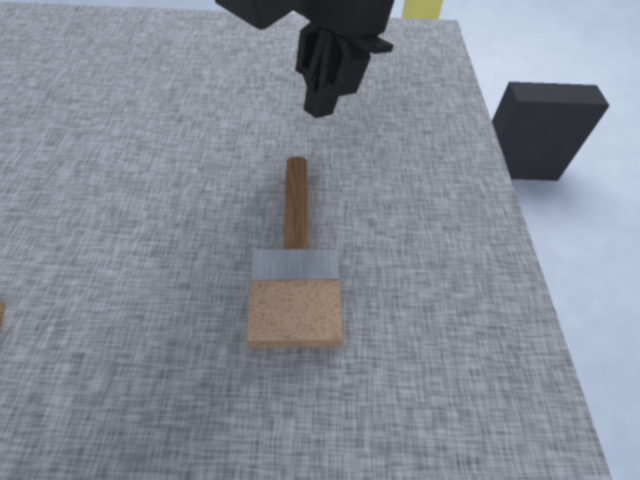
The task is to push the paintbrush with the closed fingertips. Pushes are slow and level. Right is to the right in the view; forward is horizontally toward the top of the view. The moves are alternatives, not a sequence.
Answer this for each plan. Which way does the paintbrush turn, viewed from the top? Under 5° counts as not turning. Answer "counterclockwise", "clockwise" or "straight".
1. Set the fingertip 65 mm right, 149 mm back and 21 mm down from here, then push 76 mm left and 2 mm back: straight
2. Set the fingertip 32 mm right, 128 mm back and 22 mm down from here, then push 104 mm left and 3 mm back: counterclockwise
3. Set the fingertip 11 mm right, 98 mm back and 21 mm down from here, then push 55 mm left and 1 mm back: counterclockwise
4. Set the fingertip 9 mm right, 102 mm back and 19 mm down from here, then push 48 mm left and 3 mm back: counterclockwise
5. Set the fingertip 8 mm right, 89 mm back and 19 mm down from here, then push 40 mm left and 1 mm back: counterclockwise
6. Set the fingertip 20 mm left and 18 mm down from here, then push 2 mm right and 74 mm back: straight
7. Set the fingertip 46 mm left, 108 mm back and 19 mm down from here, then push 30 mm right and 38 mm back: clockwise
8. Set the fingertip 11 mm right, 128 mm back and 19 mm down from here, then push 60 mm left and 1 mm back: counterclockwise
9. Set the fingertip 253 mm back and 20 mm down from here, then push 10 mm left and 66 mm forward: straight
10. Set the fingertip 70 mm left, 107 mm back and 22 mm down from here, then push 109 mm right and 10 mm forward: clockwise
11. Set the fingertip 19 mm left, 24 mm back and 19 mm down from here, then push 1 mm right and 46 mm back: straight
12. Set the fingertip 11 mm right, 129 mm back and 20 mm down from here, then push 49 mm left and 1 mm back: counterclockwise
